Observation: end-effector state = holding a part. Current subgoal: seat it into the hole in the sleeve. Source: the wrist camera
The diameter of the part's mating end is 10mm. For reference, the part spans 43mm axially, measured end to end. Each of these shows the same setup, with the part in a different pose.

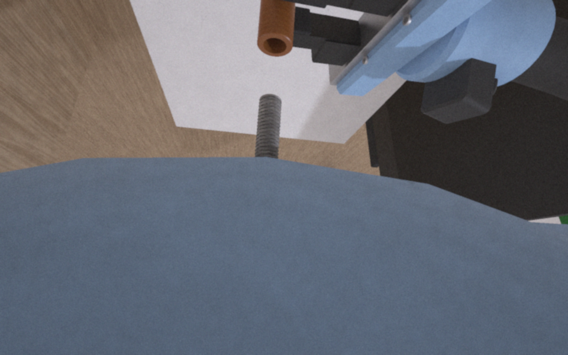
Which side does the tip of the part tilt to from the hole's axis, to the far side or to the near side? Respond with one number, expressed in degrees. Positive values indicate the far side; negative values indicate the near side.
8
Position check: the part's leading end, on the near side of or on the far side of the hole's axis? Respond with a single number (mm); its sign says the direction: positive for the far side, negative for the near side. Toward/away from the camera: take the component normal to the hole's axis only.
-4.7
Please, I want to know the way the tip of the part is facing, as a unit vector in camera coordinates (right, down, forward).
[0.05, -0.96, 0.28]
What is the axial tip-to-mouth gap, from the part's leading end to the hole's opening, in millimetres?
29.2

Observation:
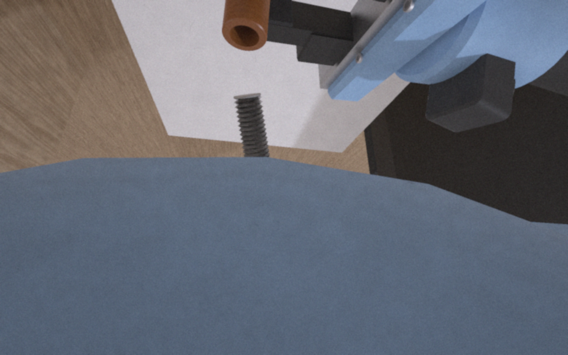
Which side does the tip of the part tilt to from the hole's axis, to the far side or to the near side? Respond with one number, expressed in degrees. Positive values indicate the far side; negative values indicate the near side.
-30
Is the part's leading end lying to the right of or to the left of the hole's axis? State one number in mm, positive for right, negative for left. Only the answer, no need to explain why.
2.9
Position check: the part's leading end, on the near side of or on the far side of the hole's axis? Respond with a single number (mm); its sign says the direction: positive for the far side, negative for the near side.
-4.9
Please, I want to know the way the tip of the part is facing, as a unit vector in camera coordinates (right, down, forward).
[-0.11, -0.92, -0.38]
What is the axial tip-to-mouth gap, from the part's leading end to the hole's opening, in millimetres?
25.8

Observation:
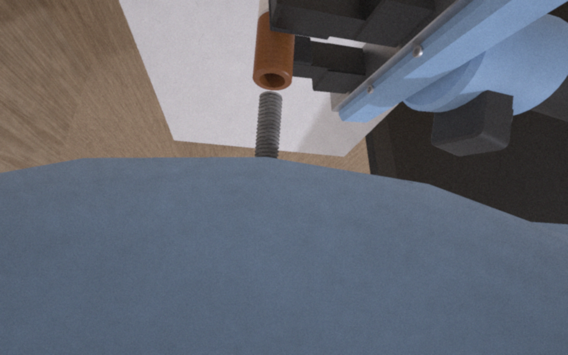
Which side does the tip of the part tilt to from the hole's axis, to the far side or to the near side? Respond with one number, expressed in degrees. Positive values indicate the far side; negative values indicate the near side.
0
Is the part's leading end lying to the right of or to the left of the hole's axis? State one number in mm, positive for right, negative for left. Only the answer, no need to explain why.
0.0
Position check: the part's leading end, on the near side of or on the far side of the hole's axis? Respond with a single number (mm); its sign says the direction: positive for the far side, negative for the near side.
0.0
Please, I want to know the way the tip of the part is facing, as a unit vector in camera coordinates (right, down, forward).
[0.06, -0.98, 0.17]
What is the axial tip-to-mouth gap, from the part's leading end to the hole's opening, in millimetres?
7.3

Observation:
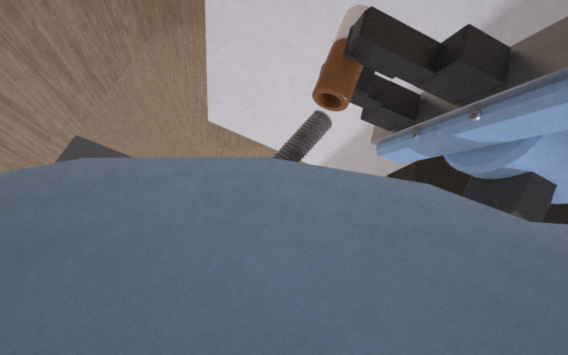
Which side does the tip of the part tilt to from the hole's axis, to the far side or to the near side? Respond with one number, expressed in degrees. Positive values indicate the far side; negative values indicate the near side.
2
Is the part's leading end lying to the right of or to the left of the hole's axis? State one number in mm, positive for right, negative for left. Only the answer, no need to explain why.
0.4
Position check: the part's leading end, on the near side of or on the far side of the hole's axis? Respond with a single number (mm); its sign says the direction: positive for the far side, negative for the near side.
-3.7
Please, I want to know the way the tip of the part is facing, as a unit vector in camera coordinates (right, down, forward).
[0.66, -0.73, 0.19]
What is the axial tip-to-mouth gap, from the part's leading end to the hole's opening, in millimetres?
10.7

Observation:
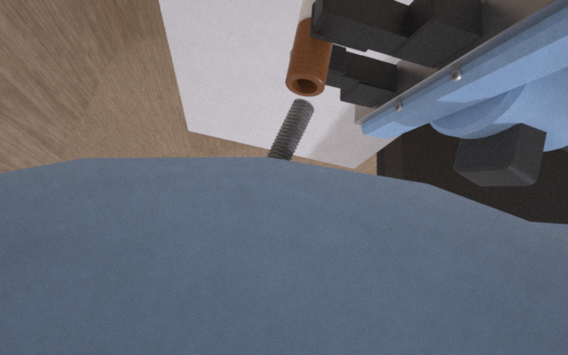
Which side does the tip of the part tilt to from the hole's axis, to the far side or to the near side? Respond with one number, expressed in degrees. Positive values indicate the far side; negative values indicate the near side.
1
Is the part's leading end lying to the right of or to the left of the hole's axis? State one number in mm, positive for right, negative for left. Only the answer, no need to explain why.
1.4
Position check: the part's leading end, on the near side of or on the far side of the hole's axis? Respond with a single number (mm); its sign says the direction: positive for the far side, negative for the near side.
2.0
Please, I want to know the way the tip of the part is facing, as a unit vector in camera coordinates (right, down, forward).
[0.42, -0.89, 0.19]
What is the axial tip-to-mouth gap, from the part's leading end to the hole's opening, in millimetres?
7.3

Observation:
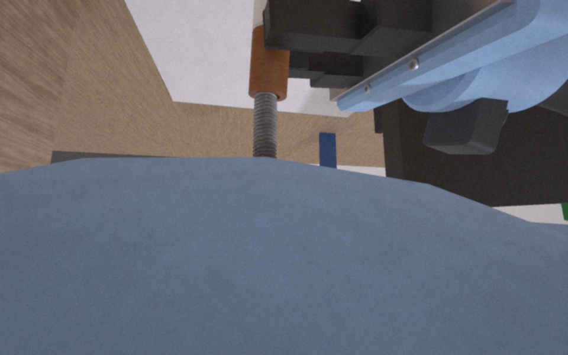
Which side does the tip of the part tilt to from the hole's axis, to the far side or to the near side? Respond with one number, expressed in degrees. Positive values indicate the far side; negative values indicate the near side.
13
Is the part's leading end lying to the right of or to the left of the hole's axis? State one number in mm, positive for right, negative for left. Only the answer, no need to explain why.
-0.8
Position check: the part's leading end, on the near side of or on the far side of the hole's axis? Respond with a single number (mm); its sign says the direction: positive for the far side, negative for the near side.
-2.7
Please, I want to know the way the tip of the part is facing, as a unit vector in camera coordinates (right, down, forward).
[0.00, -0.98, 0.21]
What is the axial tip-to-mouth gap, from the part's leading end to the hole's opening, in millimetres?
1.2
